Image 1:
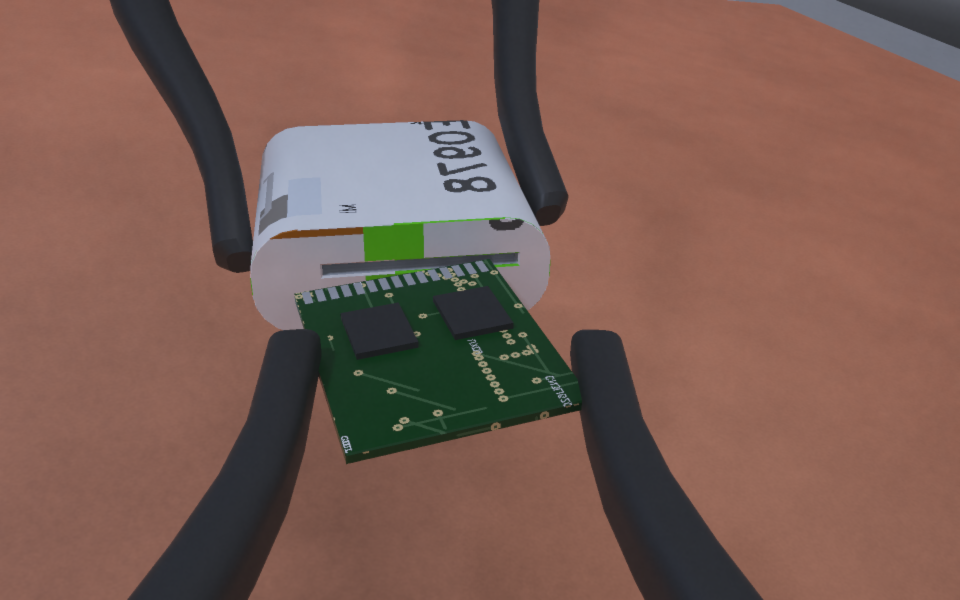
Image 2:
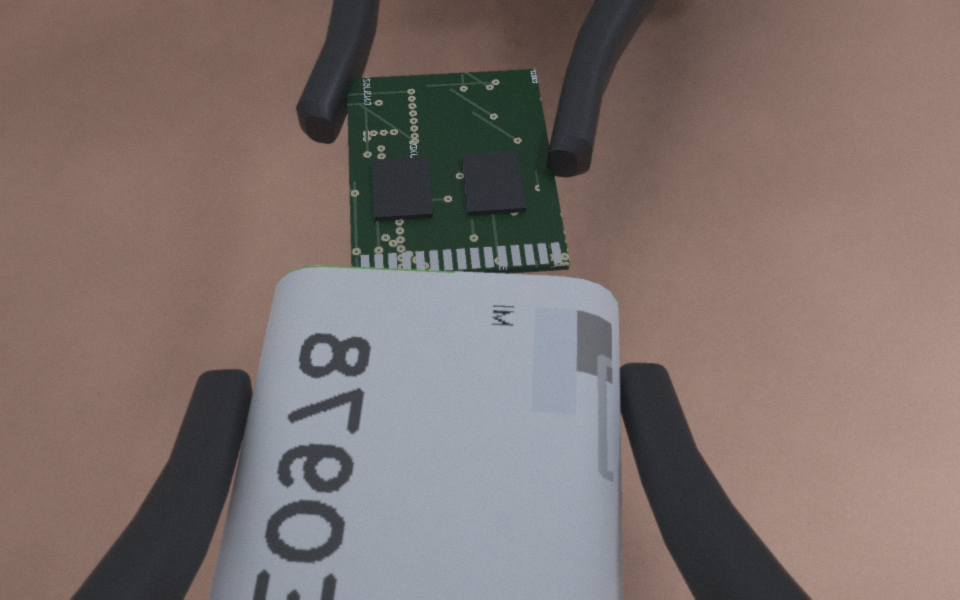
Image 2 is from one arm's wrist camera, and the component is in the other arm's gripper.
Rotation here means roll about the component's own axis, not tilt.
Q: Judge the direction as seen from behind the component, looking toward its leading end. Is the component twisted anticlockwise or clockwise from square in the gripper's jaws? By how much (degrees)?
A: 2° anticlockwise
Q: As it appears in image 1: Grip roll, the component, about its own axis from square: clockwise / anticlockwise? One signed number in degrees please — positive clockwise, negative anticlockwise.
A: -2
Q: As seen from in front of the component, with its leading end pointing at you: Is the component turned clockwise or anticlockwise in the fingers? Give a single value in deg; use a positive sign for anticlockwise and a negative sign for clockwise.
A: -2
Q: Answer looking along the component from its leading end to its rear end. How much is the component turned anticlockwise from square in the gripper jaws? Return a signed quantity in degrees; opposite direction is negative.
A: -2
